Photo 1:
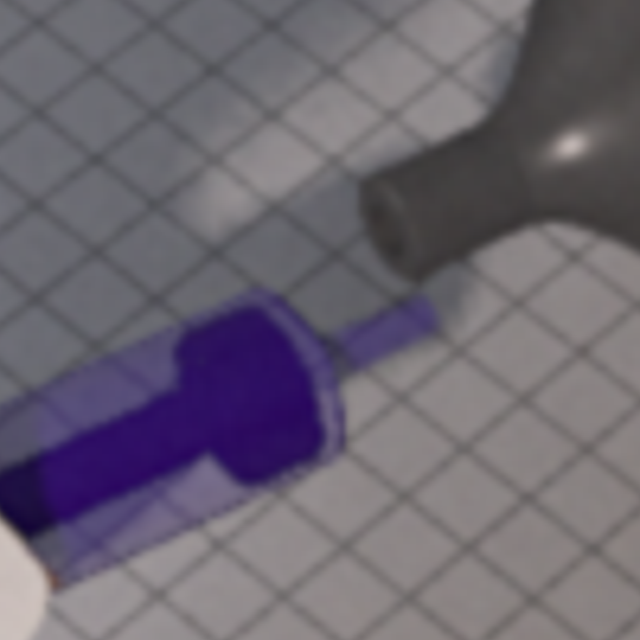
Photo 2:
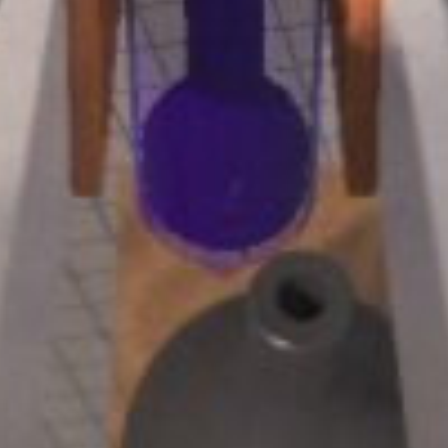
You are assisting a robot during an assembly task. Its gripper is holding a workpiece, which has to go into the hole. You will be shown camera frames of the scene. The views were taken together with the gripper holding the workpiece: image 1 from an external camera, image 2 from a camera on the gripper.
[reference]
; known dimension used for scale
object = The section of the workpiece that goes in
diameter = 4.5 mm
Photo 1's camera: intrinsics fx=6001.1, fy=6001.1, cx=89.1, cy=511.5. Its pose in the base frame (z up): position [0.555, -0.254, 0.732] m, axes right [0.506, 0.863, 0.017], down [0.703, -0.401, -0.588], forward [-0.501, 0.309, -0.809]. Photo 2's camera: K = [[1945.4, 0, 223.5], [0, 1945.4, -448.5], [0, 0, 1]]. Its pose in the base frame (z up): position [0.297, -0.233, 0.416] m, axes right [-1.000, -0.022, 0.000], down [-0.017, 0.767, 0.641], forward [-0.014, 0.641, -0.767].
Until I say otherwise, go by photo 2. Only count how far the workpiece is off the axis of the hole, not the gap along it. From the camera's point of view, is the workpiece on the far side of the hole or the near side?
The far side
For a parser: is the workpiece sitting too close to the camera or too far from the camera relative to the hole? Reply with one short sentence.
It is too far from the camera.
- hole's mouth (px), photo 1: [386, 231]
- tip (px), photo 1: [427, 313]
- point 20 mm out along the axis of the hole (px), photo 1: [195, 323]
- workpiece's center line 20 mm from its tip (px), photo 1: [237, 402]
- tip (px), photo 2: [226, 260]
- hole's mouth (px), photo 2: [301, 297]
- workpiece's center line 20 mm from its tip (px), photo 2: [225, 149]
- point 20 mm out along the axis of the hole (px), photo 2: [306, 180]
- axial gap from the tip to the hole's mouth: 0 mm
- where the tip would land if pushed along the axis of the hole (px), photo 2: [226, 260]
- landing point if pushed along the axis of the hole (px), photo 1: [429, 312]
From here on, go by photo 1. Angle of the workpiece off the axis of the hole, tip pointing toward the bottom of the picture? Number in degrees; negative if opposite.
+1
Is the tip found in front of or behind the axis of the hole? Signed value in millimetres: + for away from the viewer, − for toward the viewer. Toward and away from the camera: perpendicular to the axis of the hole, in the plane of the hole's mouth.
-1
